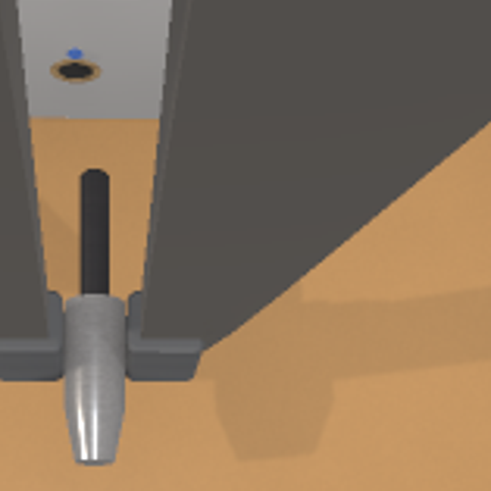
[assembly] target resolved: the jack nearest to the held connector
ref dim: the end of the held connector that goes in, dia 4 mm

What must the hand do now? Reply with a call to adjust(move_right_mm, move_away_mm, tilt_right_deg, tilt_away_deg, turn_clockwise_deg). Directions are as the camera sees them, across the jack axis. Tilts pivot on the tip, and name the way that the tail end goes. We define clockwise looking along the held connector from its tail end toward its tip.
adjust(-2.5, -3.1, 0, 0, 0)
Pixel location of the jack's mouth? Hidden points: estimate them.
(75, 70)
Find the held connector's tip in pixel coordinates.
(94, 172)
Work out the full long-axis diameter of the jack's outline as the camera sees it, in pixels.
35 px
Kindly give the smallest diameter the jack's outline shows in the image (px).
16 px
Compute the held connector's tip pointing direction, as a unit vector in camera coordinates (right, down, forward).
[-0.01, -0.98, 0.20]
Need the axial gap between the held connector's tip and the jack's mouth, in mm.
13.0 mm
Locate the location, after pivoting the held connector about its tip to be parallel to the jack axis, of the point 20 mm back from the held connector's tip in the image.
(94, 317)
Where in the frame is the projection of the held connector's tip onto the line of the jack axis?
(75, 163)
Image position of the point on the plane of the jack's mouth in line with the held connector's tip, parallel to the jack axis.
(94, 81)
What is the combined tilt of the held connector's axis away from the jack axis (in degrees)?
0°
